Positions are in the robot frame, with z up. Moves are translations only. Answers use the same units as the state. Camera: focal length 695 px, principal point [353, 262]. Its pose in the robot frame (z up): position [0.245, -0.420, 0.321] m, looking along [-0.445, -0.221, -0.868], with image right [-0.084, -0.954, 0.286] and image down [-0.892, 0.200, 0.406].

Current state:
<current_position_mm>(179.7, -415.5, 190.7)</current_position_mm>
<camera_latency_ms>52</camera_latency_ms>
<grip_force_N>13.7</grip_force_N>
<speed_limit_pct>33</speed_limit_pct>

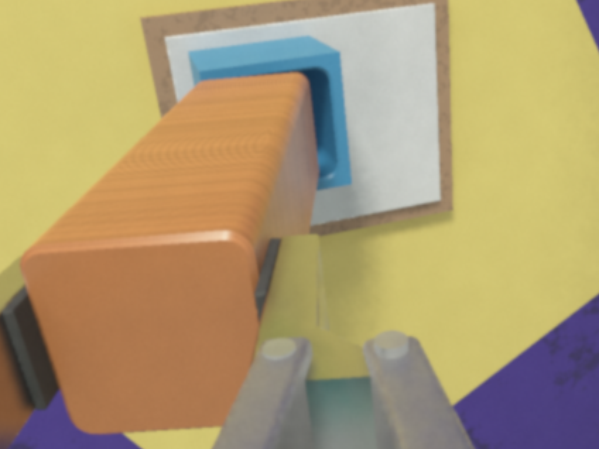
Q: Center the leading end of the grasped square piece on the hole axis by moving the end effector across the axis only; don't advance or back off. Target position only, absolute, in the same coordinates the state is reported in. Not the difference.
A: (175.6, -425.6, 190.7)
